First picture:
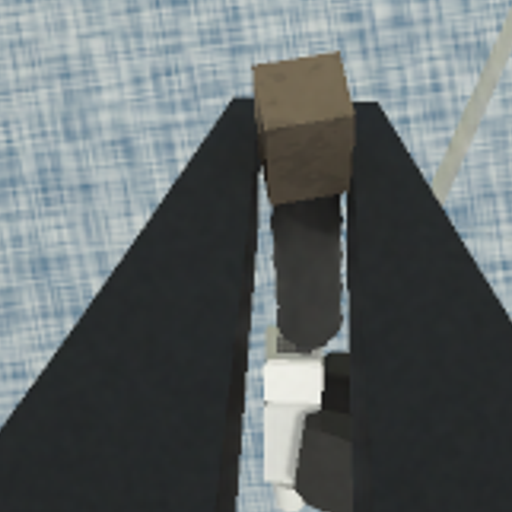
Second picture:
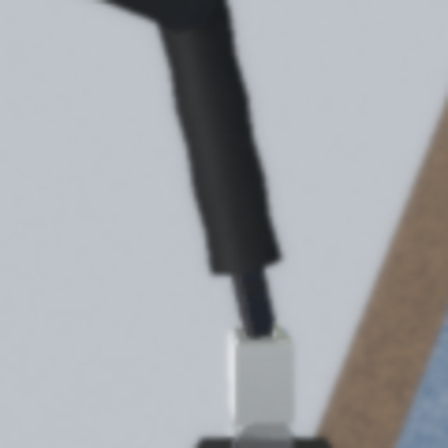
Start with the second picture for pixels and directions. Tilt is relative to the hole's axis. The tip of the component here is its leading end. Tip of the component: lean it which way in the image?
Left

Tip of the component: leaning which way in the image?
Right

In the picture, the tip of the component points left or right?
right

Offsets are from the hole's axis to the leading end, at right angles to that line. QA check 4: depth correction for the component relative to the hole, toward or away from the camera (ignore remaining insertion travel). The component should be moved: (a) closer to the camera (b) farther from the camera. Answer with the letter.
b
